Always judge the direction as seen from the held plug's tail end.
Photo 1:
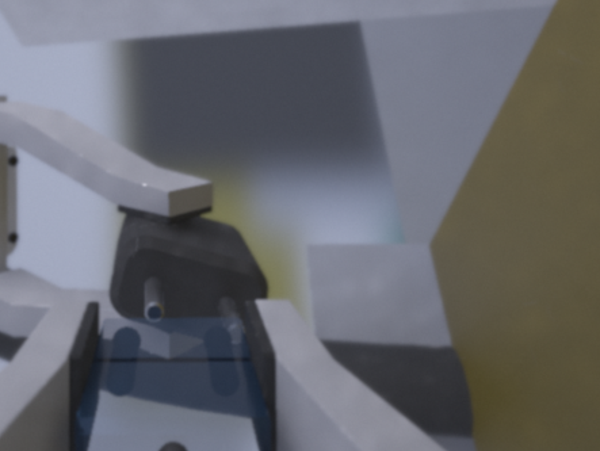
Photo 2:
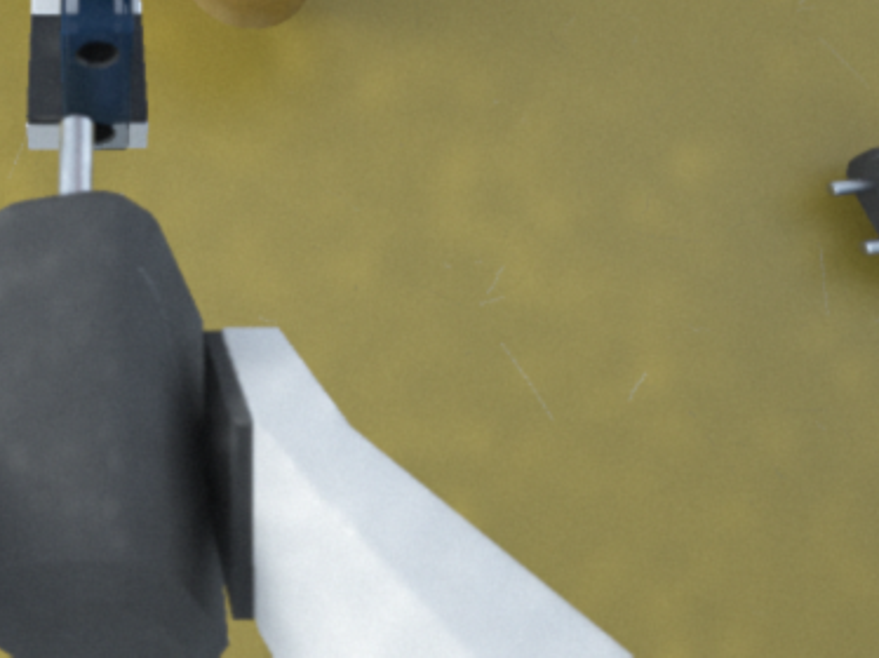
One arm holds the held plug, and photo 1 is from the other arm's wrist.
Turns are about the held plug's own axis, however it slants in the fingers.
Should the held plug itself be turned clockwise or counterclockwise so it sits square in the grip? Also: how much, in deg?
16° clockwise

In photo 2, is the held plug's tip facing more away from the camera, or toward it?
Away

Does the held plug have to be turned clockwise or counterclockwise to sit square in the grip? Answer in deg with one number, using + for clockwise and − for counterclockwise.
16
